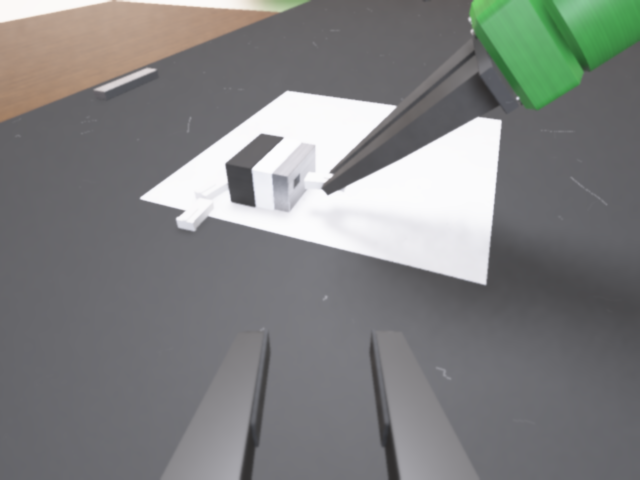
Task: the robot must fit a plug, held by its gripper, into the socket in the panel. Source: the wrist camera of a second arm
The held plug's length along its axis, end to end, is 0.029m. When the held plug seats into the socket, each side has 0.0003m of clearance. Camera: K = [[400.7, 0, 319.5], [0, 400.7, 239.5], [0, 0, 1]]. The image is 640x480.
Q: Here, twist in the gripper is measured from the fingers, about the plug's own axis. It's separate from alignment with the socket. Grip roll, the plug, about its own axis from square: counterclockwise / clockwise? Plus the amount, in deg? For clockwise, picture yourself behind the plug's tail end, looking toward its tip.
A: Hard to tell from this view: probably between 24° clockwise and 6° counterclockwise. A closer look or another angle would help.

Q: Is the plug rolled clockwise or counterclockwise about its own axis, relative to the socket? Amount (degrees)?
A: Unclear from this view: probably between 18° clockwise and 12° counterclockwise. I'd look again from closer, or from another side.

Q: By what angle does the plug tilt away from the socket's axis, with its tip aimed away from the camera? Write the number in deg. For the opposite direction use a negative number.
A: -3

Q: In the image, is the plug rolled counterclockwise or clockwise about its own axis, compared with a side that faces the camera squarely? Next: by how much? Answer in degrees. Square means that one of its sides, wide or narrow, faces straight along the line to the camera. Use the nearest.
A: Unclear from this view: somewhere between 6° counterclockwise and 35° counterclockwise. I'd look again from closer, or from another side.

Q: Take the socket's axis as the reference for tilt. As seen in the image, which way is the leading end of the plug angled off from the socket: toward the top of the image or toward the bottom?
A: bottom

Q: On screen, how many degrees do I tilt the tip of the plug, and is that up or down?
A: 6°, up

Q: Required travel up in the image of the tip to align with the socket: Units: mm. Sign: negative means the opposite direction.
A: -1.7

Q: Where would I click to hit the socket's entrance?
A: x=296, y=181

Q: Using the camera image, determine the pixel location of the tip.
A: x=306, y=180

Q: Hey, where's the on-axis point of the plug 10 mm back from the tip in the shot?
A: x=320, y=181

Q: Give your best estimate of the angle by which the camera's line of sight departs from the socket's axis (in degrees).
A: 69°

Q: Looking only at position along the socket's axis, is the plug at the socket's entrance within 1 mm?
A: No

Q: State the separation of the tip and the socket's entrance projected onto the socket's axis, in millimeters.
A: 7.8 mm

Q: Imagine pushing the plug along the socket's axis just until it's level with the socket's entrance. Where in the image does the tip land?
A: x=296, y=178

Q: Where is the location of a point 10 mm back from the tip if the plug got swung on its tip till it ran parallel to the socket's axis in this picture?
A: x=319, y=183
